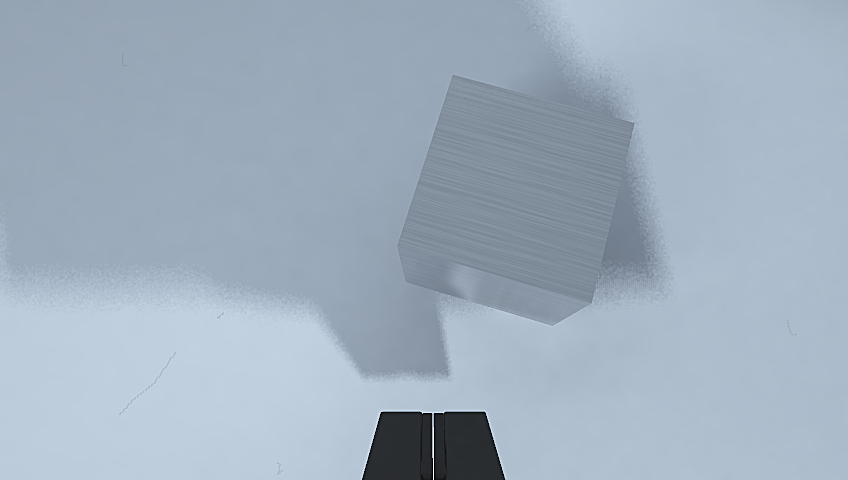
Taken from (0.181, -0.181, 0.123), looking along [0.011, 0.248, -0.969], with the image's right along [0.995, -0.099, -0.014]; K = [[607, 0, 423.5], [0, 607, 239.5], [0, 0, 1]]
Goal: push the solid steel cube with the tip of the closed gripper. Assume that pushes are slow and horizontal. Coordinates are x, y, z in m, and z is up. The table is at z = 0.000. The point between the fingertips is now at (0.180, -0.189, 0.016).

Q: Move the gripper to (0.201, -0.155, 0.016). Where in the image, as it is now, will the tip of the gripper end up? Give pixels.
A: (530, 239)

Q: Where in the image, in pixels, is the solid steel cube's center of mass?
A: (507, 211)

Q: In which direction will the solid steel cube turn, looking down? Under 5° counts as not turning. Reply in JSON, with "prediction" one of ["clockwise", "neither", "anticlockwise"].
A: {"prediction": "anticlockwise"}
